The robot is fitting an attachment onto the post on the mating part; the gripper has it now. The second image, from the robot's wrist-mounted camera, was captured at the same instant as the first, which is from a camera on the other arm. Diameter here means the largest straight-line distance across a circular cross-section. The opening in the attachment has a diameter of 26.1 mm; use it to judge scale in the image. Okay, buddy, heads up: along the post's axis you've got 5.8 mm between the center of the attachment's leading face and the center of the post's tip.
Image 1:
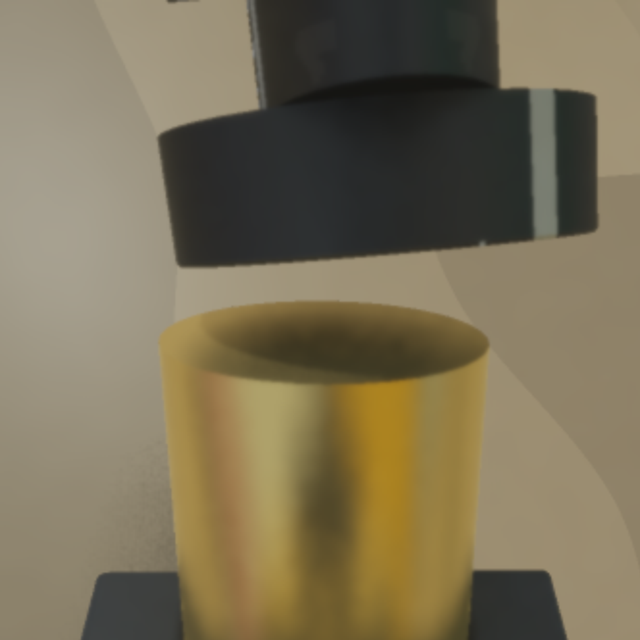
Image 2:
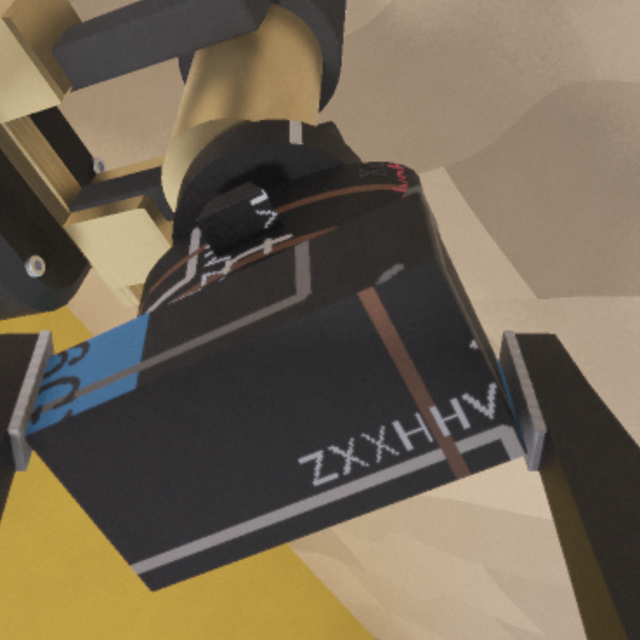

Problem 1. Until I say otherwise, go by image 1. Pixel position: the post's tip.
[325, 336]
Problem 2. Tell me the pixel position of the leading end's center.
[386, 248]
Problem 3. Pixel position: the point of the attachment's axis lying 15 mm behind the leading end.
[370, 45]
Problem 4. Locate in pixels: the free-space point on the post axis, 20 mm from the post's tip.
[324, 50]
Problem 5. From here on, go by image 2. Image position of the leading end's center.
[277, 214]
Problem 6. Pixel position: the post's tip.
[235, 184]
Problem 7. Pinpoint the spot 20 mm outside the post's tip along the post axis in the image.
[222, 255]
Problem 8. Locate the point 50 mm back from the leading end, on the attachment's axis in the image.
[277, 388]
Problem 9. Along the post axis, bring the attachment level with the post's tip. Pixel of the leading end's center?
[279, 195]
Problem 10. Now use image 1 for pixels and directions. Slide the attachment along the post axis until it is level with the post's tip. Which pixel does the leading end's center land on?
[385, 319]
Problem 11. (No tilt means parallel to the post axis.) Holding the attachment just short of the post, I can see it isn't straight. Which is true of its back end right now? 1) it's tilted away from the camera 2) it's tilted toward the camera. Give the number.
1
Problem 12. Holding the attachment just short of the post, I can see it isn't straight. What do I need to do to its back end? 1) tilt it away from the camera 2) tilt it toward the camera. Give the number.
2
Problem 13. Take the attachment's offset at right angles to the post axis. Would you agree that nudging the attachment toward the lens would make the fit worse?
No
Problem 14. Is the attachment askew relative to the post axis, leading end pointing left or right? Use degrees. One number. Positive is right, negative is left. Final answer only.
6
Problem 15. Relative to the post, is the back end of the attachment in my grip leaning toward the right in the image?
No
